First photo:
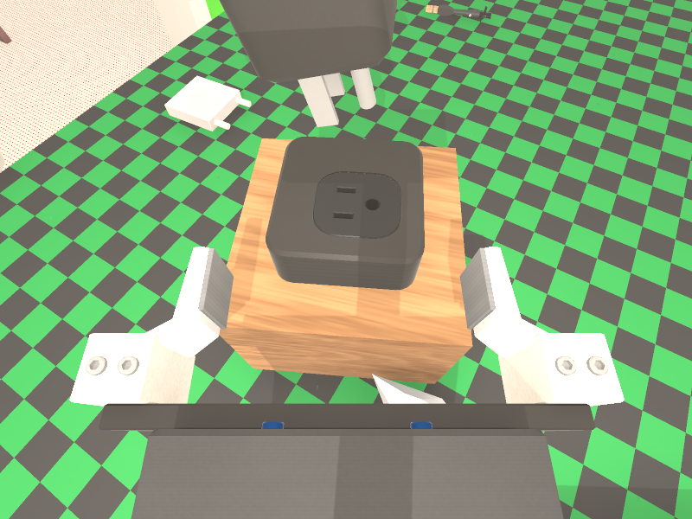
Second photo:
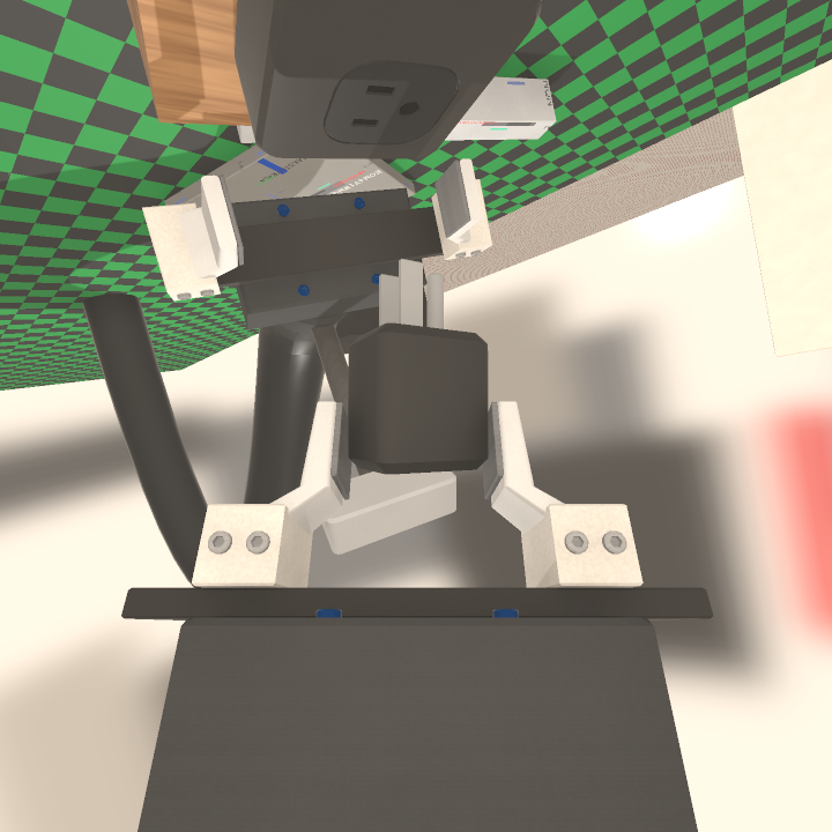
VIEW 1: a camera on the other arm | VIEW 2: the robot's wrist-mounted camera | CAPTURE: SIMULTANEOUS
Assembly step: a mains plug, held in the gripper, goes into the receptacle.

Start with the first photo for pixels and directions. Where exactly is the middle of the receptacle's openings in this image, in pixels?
[357, 203]
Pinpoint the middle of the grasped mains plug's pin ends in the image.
[348, 107]
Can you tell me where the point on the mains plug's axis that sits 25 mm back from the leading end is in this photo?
[321, 18]
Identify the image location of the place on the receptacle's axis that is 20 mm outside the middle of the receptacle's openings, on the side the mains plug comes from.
[358, 167]
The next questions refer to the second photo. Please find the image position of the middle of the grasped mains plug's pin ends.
[416, 271]
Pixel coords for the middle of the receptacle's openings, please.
[390, 108]
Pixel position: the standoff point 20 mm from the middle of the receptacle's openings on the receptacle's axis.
[407, 183]
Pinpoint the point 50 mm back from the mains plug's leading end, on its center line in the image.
[416, 453]
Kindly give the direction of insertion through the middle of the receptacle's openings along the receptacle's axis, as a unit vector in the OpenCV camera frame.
[-0.23, -0.97, -0.07]
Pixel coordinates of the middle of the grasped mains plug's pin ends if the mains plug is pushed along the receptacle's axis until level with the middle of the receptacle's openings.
[379, 108]
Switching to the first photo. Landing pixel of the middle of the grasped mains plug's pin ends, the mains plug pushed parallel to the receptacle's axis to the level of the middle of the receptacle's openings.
[349, 202]
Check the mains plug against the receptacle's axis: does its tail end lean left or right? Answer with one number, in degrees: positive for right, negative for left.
-14
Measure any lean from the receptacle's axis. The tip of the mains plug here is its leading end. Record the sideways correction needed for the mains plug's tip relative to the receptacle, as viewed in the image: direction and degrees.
Left, 14°
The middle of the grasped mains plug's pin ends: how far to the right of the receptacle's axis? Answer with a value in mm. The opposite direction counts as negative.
-3.2
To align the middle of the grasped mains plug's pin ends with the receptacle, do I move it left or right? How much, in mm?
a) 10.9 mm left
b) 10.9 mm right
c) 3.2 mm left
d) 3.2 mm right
d
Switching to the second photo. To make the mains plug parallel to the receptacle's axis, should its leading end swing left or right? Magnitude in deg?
left, 13°
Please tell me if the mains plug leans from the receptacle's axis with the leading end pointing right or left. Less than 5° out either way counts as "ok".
right
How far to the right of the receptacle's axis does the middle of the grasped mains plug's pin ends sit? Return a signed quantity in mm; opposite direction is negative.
-2.9
